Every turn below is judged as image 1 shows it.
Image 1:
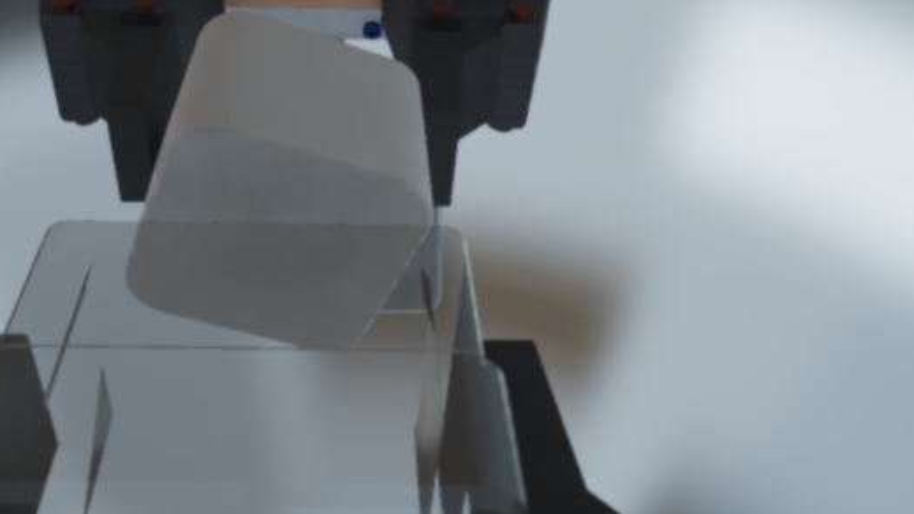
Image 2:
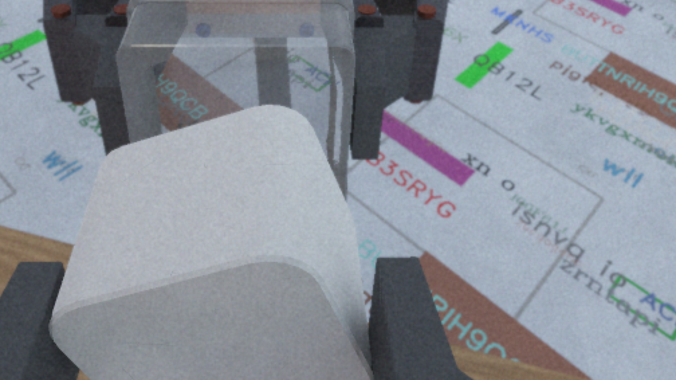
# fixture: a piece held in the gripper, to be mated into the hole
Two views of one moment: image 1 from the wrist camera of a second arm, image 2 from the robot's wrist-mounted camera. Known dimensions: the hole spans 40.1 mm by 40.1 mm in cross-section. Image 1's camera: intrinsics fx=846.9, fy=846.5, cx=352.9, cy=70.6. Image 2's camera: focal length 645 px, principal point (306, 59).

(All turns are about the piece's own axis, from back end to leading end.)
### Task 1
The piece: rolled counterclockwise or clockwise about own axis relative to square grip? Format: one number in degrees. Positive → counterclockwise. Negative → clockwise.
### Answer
-20
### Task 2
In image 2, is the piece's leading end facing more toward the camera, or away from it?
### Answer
away
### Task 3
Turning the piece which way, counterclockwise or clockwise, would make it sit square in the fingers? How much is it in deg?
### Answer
20° counterclockwise
